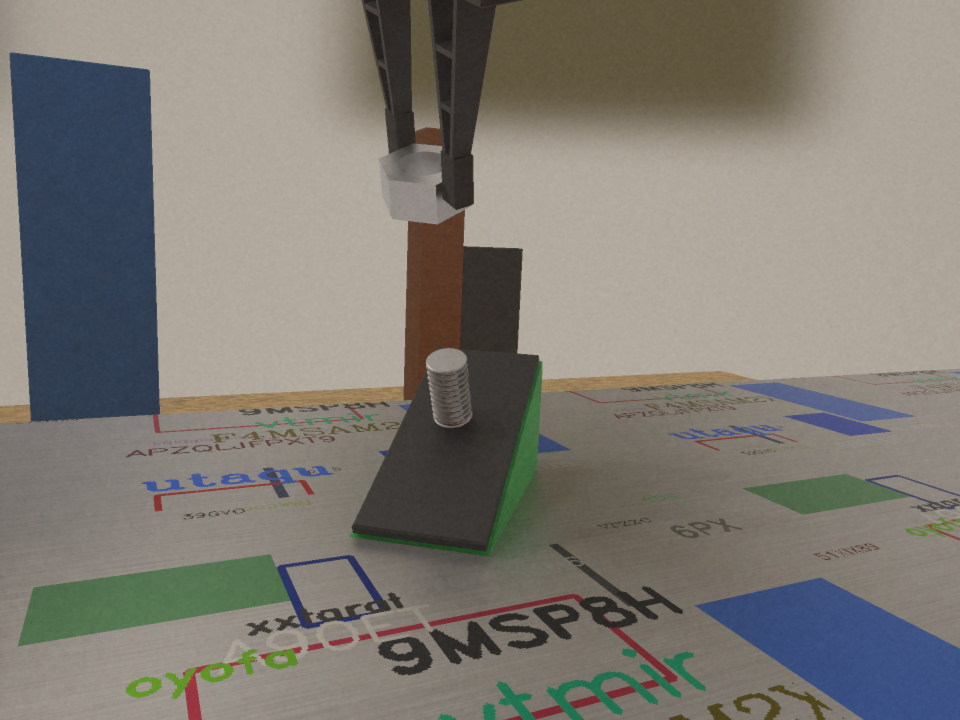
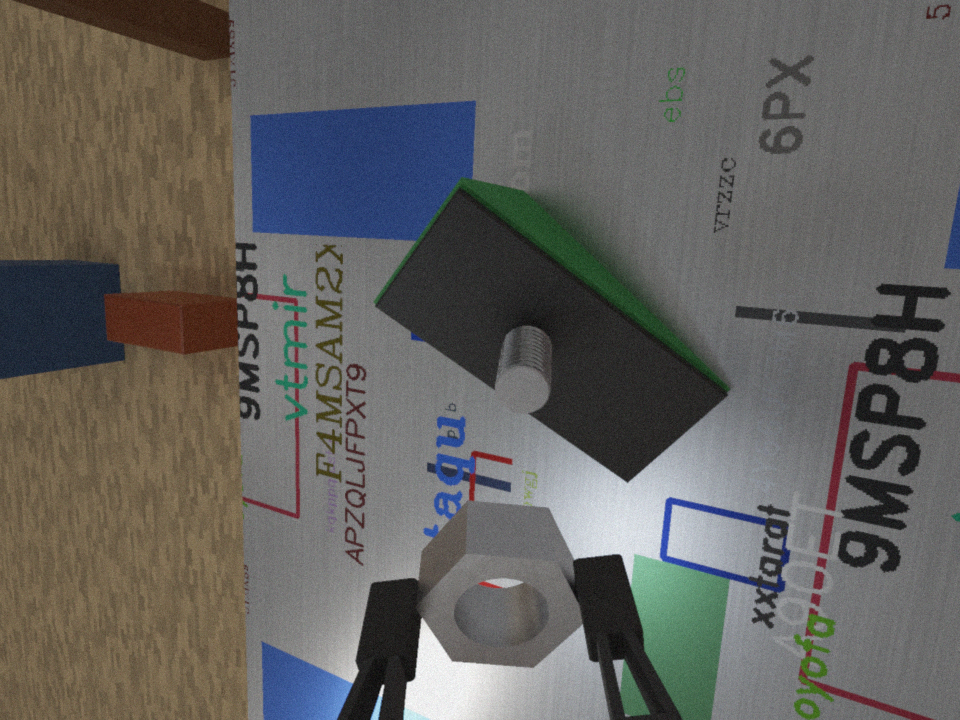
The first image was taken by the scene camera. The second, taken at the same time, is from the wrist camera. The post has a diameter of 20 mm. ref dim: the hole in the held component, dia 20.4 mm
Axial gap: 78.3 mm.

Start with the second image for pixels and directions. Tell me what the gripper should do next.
Tilt the held component's tail end 6° to the left, pivoting on its leading end. Shift the held component 1 mm to the right. Then slide it straight on.
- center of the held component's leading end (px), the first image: [426, 202]
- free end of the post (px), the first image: [446, 359]
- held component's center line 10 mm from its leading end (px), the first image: [424, 179]
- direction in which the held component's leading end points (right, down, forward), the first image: [0.00, 0.75, 0.66]
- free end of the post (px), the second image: [522, 390]
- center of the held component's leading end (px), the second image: [499, 556]
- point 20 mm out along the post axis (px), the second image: [518, 422]
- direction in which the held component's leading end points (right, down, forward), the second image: [0.00, -0.44, 0.90]
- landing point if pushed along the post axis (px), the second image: [518, 391]
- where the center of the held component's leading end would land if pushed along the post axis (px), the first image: [444, 358]
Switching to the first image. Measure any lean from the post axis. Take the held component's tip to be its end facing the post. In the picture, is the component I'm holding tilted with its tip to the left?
Yes
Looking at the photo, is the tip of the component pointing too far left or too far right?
It's pointing too far left.
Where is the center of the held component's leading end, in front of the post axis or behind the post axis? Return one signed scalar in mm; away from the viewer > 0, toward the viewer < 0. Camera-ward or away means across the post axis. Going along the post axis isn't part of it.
1
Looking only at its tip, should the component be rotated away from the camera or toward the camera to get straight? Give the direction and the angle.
Toward the camera, 6°
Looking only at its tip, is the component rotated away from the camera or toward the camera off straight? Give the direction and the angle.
Away from the camera, 6°
